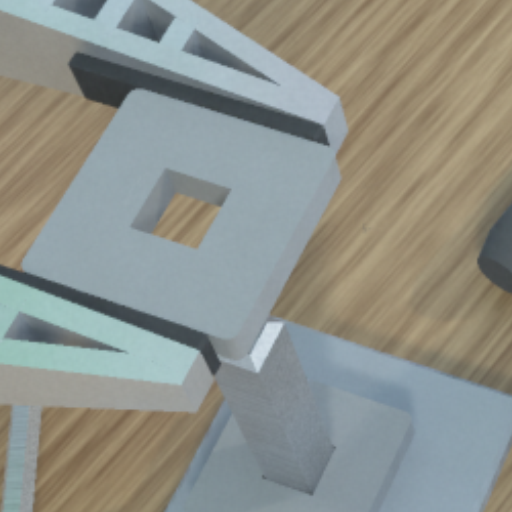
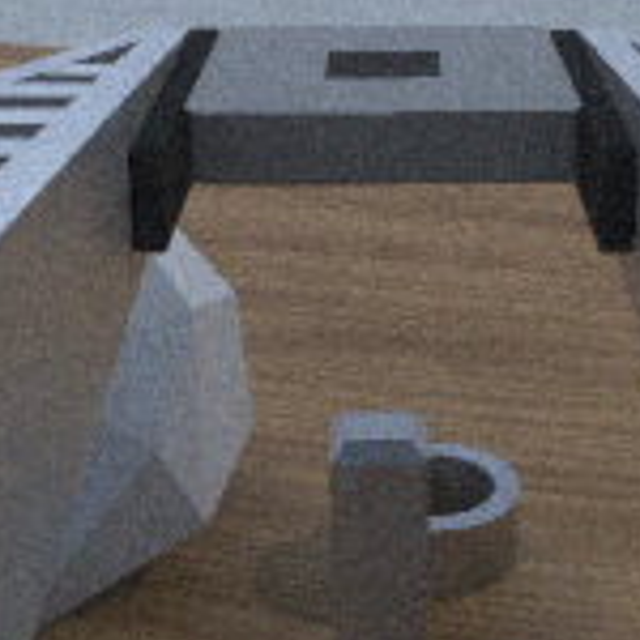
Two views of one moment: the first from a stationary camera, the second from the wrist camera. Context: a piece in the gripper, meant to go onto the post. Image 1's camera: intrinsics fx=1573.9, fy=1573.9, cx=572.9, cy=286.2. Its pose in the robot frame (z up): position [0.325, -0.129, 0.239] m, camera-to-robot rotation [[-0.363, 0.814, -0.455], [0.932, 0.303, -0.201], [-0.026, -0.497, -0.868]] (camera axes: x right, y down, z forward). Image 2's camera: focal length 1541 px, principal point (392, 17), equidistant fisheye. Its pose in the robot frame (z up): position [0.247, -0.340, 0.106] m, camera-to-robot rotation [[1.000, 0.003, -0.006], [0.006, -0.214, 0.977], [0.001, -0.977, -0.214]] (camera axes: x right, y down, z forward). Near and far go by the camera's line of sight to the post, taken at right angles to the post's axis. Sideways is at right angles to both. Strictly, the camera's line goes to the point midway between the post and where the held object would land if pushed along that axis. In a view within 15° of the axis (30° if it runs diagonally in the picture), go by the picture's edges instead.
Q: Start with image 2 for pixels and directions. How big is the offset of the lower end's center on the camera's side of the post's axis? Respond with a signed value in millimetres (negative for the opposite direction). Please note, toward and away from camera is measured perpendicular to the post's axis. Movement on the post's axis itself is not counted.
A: 0.5
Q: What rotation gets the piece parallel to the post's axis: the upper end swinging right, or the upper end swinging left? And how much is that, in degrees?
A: 0 deg
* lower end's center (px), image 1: (191, 232)
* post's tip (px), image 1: (241, 332)
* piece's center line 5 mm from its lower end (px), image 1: (182, 210)
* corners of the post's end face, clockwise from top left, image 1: (233, 311), (267, 322), (250, 354), (215, 343)
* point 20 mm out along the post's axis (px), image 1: (209, 261)
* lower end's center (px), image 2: (383, 130)
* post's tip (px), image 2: (379, 424)
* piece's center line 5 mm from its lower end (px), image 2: (383, 71)
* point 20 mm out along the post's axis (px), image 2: (379, 214)
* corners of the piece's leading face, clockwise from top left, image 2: (224, 85), (543, 84), (582, 183), (185, 185)
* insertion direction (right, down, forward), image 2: [0.00, 0.98, 0.21]
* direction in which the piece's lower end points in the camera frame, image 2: [0.00, 0.98, 0.21]
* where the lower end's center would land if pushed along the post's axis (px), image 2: (384, 427)
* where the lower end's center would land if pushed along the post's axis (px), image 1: (237, 334)
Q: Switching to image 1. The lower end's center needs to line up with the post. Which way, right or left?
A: right
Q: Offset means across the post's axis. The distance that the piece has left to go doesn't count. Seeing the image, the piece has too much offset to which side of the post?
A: The left
